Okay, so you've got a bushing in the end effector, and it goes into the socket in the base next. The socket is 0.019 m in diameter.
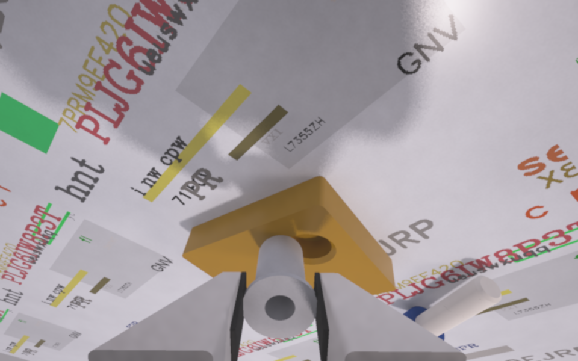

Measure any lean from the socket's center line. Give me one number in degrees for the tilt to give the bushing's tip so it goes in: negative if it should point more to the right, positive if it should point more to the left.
-5°

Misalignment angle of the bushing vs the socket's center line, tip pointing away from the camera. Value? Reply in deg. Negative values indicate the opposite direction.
27

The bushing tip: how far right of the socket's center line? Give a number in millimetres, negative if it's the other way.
-12

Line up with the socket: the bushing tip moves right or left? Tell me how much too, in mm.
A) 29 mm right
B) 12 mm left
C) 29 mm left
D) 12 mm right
D

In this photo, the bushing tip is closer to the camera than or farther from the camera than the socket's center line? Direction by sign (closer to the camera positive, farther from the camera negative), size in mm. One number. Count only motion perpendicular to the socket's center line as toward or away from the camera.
1

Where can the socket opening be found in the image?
[309, 250]

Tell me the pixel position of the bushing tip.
[280, 254]

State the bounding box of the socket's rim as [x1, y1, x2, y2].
[287, 237, 331, 262]

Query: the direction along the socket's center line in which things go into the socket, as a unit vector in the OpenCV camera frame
[0.09, -0.70, 0.70]

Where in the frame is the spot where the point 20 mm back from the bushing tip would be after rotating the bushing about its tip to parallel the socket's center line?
[274, 300]

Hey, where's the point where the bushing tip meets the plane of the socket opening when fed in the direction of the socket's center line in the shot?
[281, 246]
